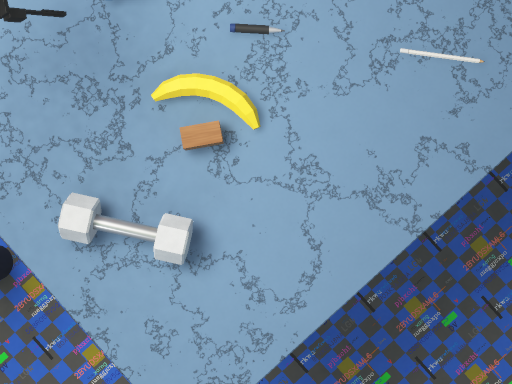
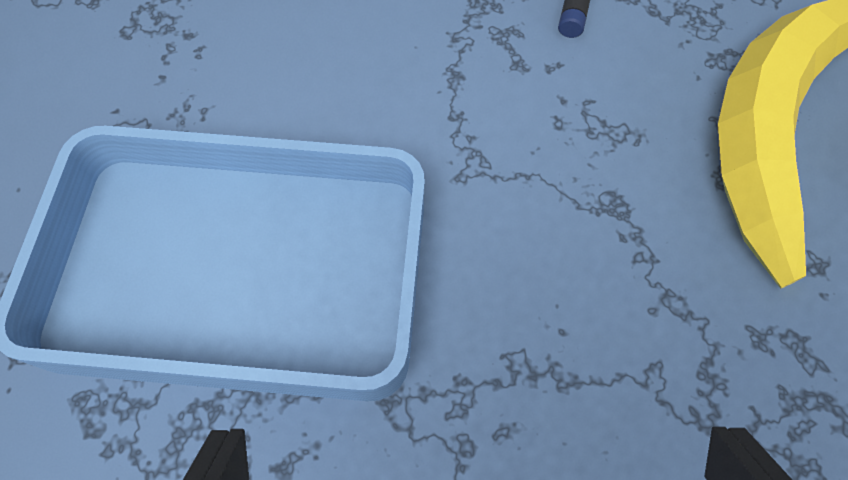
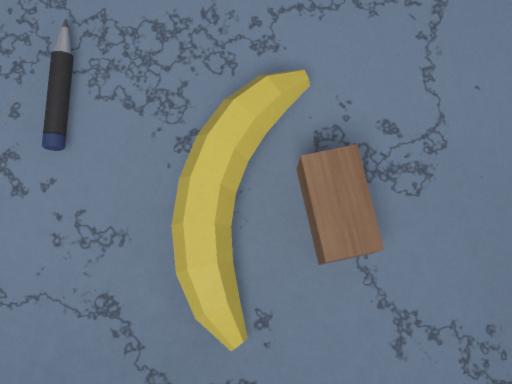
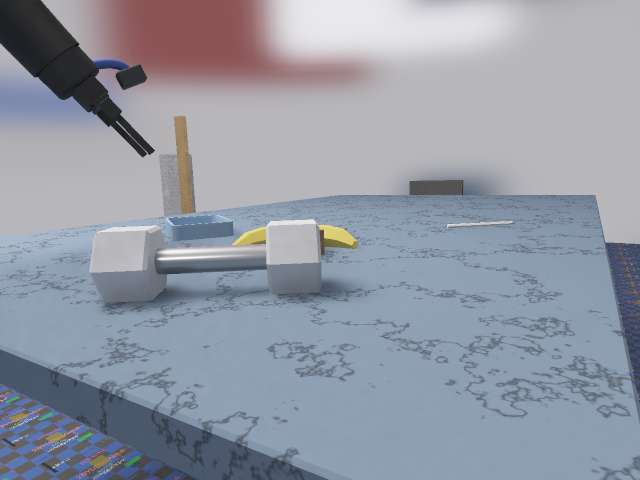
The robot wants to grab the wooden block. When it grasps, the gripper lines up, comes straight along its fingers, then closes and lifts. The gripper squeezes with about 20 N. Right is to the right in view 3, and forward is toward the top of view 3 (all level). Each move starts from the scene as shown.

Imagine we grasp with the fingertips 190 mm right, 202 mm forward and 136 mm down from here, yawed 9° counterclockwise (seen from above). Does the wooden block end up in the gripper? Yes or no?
Yes

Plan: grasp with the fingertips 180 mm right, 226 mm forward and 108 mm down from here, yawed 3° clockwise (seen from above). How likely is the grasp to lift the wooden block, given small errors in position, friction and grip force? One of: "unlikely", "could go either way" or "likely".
could go either way

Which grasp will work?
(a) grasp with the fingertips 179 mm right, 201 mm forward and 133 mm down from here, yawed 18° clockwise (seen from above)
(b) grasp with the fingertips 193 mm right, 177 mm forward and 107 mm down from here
(a)
